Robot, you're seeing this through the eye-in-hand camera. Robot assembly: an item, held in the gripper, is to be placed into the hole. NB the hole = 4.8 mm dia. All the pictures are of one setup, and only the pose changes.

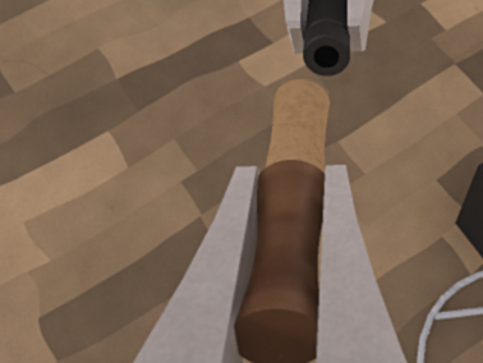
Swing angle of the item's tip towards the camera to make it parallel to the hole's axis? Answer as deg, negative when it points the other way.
-1
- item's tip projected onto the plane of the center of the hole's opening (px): [306, 56]
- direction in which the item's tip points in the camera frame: [-0.02, -0.59, 0.81]

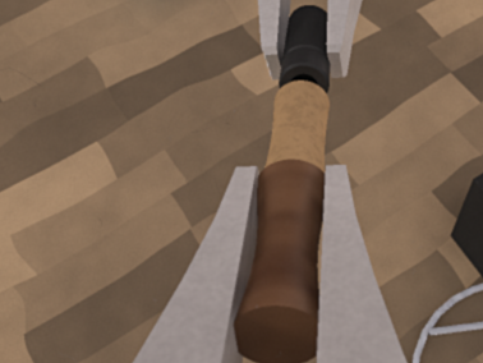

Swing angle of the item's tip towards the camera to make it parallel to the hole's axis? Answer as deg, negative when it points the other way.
0
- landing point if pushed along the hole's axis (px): [303, 84]
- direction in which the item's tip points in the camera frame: [-0.02, -0.58, 0.82]

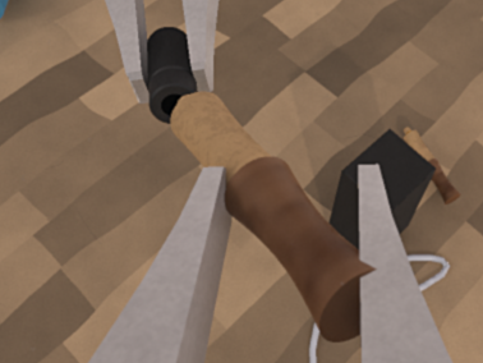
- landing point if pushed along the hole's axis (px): [183, 77]
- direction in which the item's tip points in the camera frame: [-0.56, -0.48, 0.68]

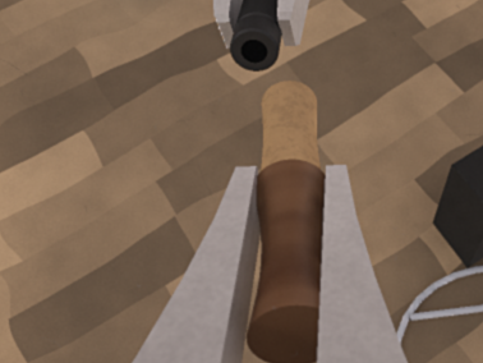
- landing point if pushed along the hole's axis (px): [292, 65]
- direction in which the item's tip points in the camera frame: [-0.10, -0.58, 0.81]

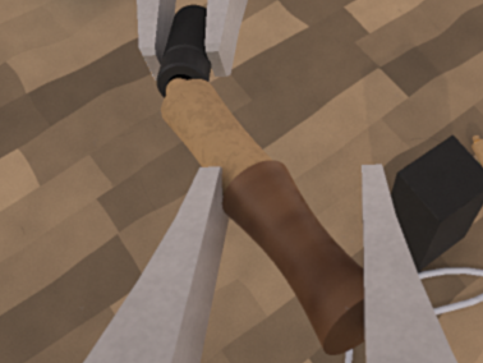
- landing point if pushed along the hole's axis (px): [181, 65]
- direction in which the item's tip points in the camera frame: [-0.58, -0.58, 0.56]

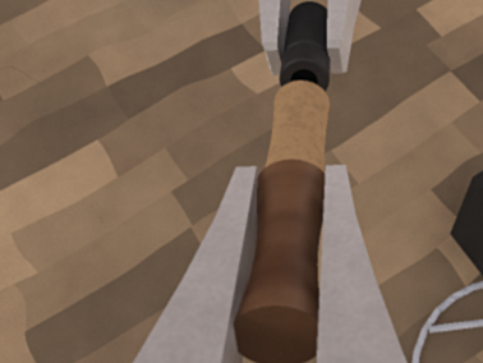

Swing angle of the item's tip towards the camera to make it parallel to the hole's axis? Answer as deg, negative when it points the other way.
0
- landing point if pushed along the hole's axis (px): [304, 80]
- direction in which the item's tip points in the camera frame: [-0.02, -0.58, 0.82]

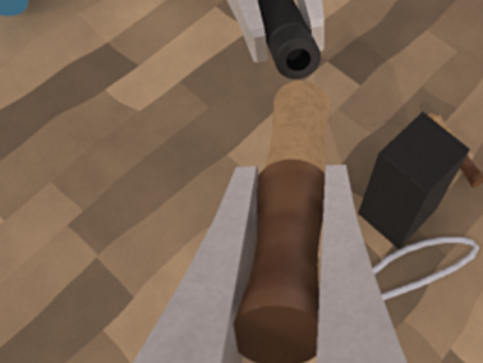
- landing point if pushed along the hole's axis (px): [288, 55]
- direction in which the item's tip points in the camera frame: [-0.02, -0.58, 0.82]
